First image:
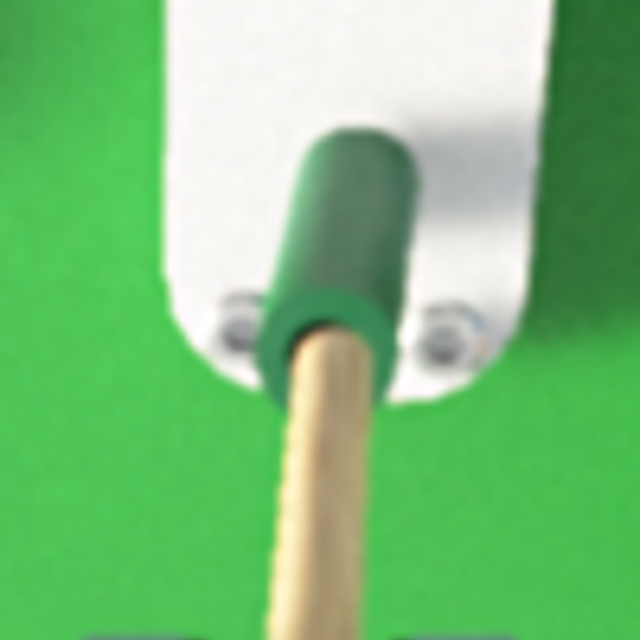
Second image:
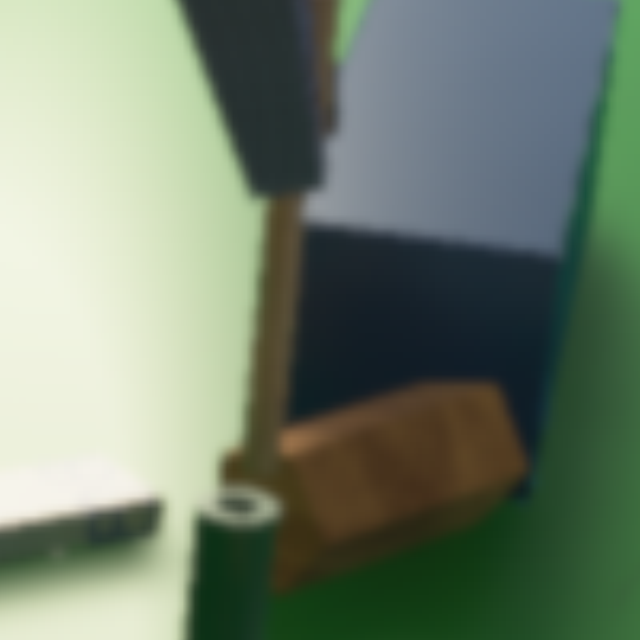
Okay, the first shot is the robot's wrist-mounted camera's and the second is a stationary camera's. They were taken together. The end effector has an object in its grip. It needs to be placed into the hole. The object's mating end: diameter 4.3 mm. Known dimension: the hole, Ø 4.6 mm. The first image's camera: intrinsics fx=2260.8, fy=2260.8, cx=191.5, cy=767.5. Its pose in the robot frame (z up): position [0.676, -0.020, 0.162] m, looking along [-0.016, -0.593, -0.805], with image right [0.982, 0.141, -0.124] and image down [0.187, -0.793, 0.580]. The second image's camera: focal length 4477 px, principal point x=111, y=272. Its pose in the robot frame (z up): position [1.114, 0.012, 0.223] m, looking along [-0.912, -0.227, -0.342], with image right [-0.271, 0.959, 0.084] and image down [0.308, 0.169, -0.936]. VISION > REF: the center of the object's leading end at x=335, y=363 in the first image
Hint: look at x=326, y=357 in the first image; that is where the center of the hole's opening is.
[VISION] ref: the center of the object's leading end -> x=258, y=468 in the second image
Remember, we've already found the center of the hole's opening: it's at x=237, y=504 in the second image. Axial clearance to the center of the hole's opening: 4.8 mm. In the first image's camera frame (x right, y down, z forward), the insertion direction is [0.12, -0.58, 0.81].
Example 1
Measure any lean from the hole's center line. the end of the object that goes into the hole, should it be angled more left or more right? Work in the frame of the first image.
right

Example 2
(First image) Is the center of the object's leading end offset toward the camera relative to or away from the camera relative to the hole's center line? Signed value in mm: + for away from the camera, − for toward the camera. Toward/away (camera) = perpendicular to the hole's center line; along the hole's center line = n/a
-2.0
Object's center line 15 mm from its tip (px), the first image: x=326, y=487
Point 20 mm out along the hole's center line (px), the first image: x=298, y=518
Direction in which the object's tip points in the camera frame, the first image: [0.08, -0.58, 0.81]
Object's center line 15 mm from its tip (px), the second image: x=271, y=341
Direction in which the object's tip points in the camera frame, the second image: [-0.08, 0.92, 0.38]
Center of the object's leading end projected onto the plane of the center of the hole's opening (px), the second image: x=254, y=510
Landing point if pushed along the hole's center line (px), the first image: x=341, y=328

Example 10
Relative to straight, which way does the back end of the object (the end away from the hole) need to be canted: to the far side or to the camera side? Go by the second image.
Far side
